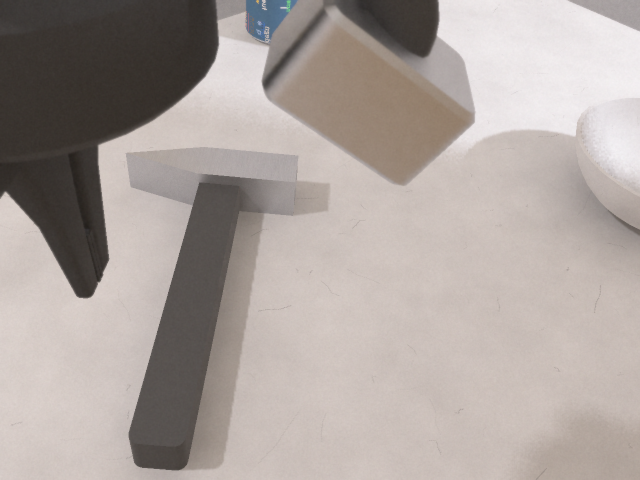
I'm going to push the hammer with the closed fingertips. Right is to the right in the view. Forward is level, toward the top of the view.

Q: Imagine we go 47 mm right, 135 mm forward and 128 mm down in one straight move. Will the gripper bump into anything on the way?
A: No
